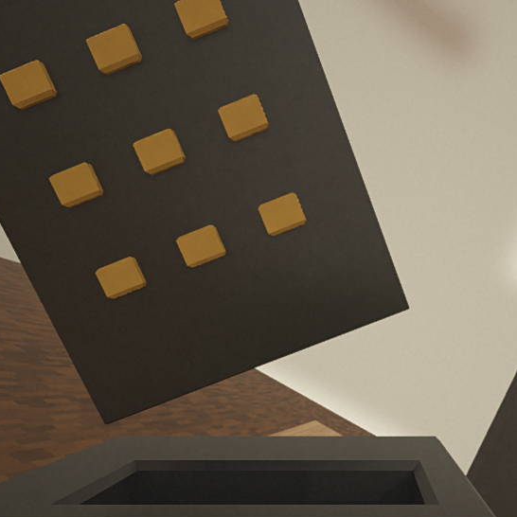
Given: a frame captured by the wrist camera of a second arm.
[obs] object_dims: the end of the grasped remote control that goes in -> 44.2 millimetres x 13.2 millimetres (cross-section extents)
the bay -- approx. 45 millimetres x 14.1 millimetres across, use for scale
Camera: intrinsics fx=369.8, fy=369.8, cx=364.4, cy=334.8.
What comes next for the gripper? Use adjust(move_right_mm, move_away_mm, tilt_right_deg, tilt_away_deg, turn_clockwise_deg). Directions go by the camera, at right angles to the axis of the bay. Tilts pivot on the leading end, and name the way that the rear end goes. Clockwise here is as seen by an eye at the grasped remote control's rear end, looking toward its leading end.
adjust(-0.5, -2.5, 23, 4, 0)

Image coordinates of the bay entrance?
(263, 478)

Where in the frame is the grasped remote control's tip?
(267, 357)

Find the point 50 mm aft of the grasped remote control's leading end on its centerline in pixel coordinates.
(116, 10)

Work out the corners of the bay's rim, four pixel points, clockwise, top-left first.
(69, 500), (137, 462), (412, 462), (427, 500)

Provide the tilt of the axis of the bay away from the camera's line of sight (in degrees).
70 degrees

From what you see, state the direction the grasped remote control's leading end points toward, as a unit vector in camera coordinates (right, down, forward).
[0.36, 0.92, 0.15]

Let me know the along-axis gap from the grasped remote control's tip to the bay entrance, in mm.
17.4 mm

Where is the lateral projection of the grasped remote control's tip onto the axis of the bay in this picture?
(263, 358)

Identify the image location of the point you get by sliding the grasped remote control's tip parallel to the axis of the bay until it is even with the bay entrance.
(267, 472)
